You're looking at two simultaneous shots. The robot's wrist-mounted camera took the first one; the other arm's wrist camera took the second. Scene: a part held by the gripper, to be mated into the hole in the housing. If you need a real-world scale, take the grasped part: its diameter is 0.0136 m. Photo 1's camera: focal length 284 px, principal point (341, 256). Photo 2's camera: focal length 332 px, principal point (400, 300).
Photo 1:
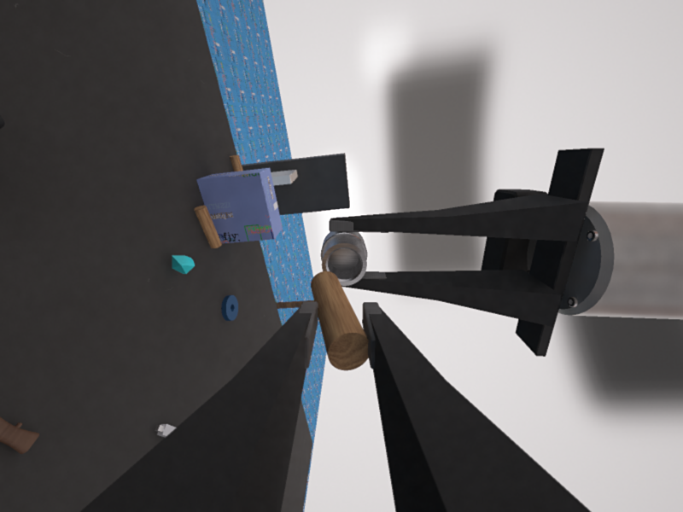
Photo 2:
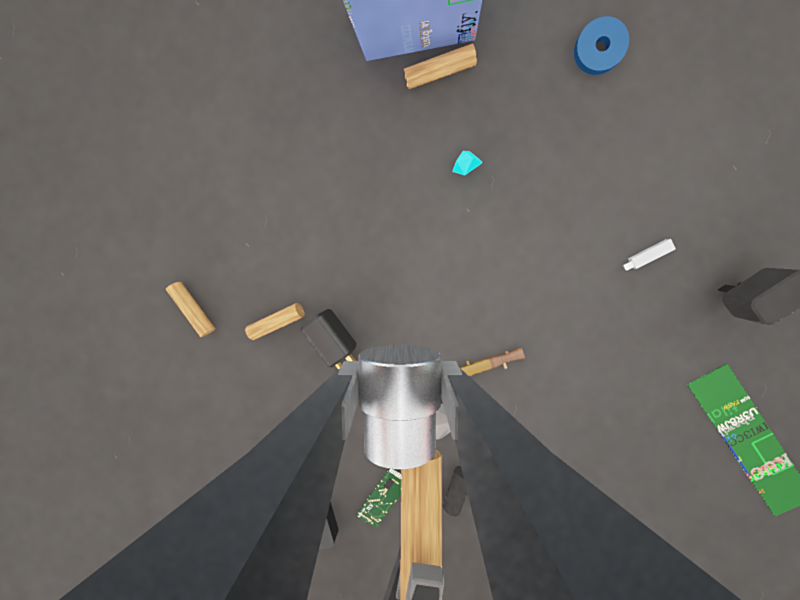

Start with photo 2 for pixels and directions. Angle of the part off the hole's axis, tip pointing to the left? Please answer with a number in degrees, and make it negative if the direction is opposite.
0
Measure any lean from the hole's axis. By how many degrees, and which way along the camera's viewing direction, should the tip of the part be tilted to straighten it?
12° toward the camera
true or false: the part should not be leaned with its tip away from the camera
true
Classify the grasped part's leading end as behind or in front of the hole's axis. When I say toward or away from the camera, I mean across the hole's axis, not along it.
Behind
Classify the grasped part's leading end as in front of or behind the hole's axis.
Behind
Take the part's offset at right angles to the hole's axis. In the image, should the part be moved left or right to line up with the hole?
Left
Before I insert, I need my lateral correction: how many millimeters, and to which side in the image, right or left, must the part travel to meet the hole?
7 mm, left
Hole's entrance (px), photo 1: (344, 264)
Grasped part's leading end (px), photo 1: (324, 284)
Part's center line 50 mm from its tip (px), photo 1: (348, 347)
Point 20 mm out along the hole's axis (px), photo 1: (344, 281)
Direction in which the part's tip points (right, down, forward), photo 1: [-0.20, -0.30, 0.93]
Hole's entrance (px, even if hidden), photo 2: (400, 448)
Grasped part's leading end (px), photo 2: (421, 453)
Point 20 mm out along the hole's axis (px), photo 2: (400, 507)
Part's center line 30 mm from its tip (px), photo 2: (421, 547)
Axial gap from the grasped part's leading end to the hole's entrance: 7 mm
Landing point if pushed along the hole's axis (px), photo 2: (421, 433)
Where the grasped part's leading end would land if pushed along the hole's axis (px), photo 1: (325, 278)
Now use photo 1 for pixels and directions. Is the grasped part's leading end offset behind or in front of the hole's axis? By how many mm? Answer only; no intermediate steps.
Behind, 8 mm
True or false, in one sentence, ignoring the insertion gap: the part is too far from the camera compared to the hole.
True, it is too far from the camera.
